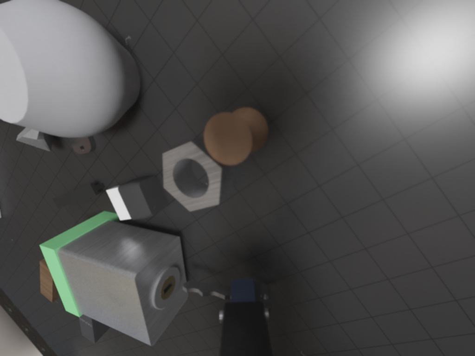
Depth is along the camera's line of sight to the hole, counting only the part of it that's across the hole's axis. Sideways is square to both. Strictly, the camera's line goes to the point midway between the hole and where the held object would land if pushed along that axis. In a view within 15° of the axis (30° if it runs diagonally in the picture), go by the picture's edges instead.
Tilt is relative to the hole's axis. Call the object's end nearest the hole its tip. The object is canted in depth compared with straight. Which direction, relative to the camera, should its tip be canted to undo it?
Away from the camera
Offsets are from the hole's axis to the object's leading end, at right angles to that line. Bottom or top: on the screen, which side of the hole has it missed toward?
top
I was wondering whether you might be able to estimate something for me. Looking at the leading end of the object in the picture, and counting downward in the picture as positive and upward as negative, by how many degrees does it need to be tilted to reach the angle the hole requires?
-8°
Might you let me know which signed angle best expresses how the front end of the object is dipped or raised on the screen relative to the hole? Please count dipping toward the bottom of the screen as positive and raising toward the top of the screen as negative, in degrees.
+8°
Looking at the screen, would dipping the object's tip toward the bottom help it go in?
No
